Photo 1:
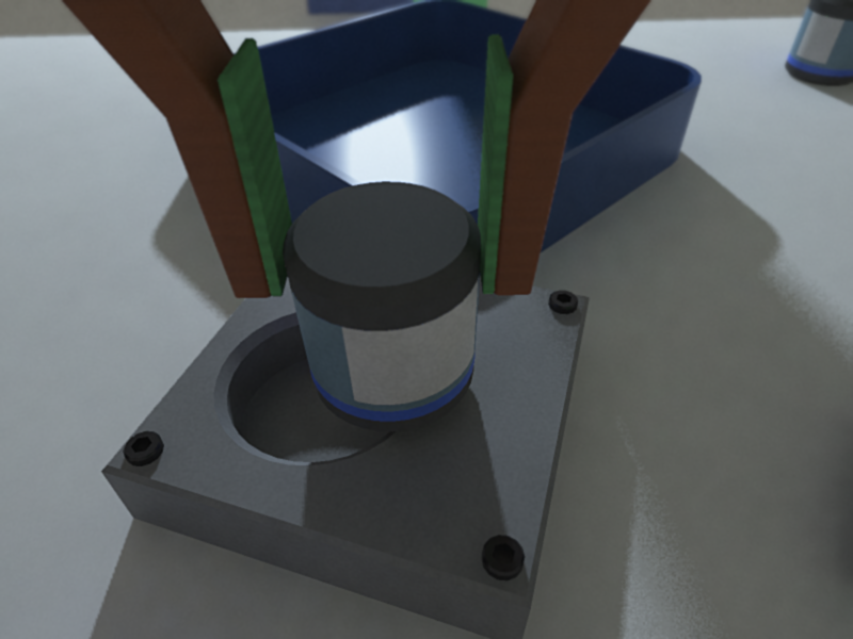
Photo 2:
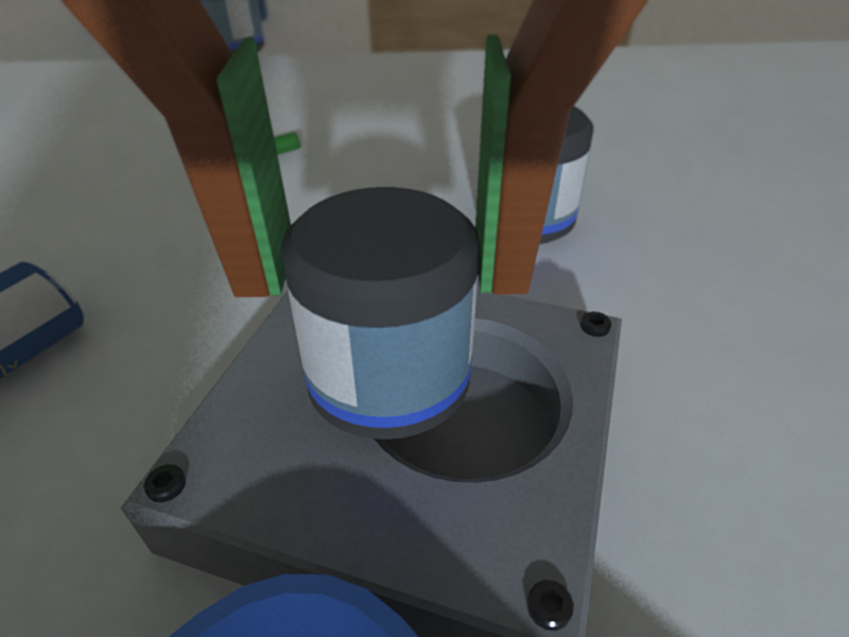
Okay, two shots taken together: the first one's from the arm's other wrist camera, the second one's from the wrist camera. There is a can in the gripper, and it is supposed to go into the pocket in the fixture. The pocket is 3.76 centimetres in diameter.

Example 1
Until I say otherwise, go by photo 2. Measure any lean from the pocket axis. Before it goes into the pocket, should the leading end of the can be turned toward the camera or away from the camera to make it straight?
away
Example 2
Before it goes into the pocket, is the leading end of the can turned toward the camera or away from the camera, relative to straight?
toward
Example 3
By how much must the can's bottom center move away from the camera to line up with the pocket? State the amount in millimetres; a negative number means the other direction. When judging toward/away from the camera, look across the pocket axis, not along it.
-0.6
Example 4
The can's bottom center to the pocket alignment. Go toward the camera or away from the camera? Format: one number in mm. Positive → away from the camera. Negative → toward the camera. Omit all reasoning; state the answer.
-0.6
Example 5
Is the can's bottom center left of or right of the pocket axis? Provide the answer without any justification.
Left
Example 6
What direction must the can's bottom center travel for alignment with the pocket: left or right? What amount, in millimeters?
14.8 mm right
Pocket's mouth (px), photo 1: (320, 376)
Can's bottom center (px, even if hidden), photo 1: (394, 370)
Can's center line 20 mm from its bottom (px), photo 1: (387, 296)
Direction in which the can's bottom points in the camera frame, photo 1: [0.02, 0.71, 0.71]
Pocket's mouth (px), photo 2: (465, 389)
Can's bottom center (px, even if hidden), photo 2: (389, 380)
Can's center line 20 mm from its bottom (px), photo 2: (384, 300)
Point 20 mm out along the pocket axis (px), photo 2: (469, 313)
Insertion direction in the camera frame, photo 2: [0.01, 0.74, 0.68]
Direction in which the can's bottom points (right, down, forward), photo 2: [0.00, 0.76, 0.65]
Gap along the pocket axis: 2.1 mm
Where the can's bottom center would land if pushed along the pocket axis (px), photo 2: (389, 387)
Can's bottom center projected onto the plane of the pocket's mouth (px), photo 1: (394, 377)
